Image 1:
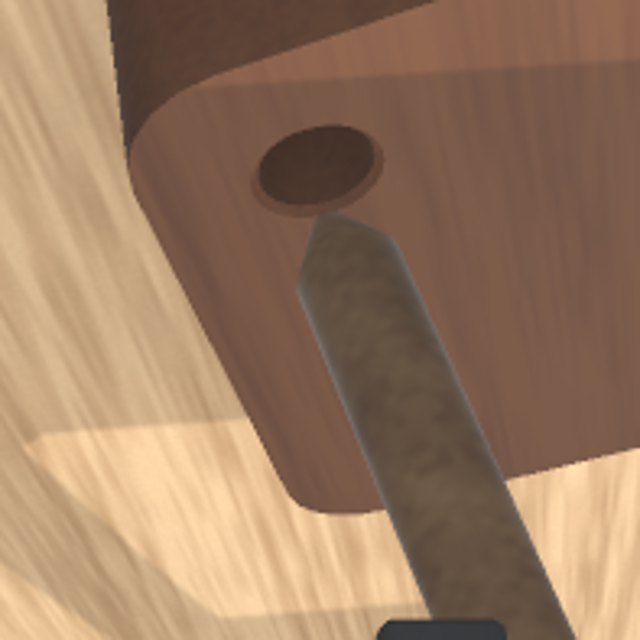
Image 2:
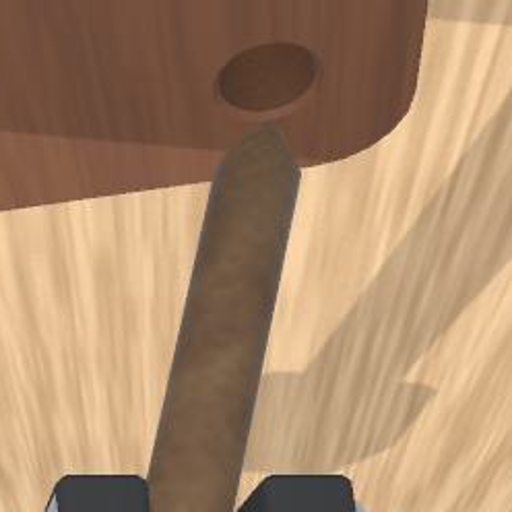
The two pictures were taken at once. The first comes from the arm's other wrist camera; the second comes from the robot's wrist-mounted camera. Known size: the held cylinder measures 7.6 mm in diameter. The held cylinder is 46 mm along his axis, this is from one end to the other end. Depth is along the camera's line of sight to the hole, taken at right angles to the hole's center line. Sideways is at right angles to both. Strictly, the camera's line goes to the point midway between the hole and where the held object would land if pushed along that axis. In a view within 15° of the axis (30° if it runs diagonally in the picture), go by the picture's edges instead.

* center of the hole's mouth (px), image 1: (317, 173)
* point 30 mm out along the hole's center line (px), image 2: (274, 367)
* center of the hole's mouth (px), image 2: (267, 83)
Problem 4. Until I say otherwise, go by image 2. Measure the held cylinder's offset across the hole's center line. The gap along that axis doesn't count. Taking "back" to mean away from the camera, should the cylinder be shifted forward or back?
forward
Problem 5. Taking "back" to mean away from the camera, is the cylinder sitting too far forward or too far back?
too far back
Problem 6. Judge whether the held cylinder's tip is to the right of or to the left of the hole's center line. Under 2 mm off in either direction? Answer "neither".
neither
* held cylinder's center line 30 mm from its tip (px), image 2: (203, 429)
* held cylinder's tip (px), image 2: (266, 131)
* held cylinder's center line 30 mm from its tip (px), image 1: (477, 571)
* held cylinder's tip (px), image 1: (327, 224)
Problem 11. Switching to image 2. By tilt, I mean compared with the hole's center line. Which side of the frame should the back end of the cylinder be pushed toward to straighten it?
Right
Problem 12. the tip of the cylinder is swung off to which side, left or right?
right
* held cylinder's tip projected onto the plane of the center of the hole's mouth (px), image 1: (317, 167)
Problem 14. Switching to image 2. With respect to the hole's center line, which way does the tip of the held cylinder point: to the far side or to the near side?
near side
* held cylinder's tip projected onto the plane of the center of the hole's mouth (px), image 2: (265, 88)
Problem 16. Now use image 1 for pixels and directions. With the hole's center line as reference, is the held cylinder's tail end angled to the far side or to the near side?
near side
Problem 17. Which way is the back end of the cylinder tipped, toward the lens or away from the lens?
Toward the lens
